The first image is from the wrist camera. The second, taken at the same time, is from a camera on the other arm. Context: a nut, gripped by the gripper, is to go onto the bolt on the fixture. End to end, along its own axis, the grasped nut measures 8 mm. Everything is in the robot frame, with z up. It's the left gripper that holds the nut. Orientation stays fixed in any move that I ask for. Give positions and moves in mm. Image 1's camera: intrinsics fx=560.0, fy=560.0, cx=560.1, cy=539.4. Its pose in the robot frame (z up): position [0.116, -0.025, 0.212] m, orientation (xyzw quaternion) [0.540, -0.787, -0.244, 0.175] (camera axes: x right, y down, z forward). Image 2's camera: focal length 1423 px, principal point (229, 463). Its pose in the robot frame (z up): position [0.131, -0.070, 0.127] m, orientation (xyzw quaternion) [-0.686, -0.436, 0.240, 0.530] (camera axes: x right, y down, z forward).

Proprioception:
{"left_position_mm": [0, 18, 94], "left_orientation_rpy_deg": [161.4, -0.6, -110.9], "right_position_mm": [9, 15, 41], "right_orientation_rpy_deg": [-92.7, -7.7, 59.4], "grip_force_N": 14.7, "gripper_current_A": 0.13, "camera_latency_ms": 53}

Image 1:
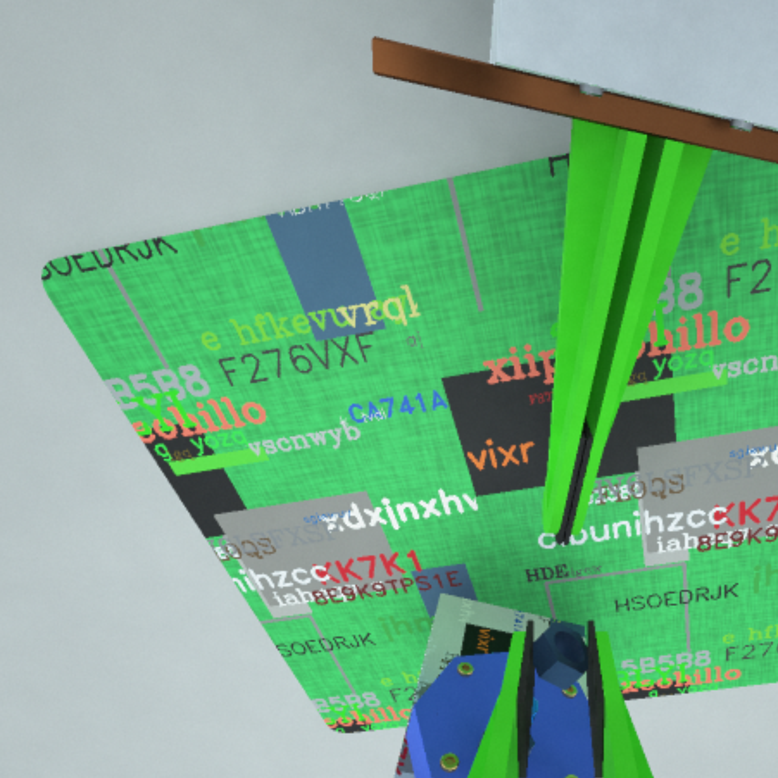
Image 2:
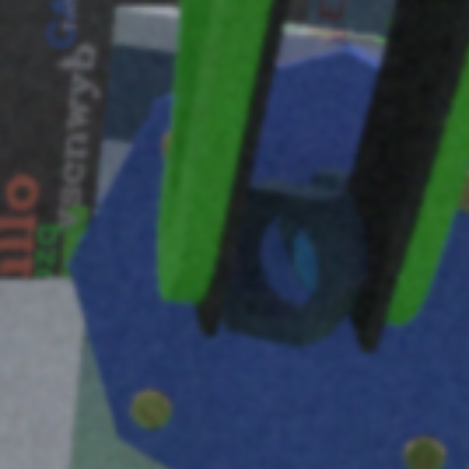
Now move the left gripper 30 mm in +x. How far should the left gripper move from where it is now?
[30, 0, 0]
